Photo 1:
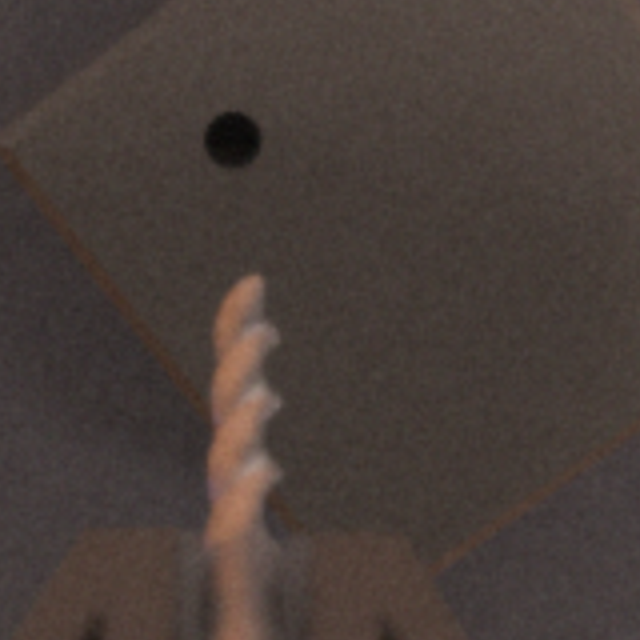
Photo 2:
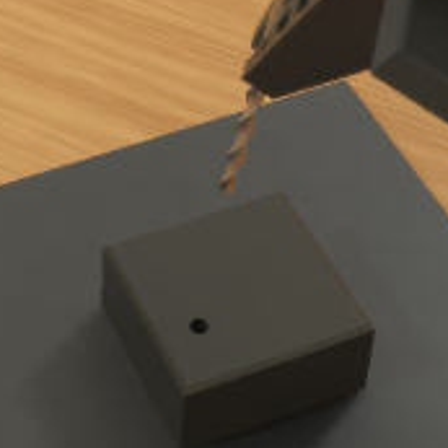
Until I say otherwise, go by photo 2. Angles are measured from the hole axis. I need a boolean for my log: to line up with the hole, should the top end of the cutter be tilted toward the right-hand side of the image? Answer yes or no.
no
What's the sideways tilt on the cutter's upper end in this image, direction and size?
Right, 9°
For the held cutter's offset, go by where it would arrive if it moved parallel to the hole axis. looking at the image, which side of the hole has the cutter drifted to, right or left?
right
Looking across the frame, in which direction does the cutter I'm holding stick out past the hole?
To the right.
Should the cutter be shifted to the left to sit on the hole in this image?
Yes
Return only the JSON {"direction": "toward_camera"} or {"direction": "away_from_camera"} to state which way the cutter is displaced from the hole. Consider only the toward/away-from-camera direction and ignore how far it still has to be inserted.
{"direction": "away_from_camera"}
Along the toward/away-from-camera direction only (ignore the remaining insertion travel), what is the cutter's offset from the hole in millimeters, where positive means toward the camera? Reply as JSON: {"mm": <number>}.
{"mm": -1.0}
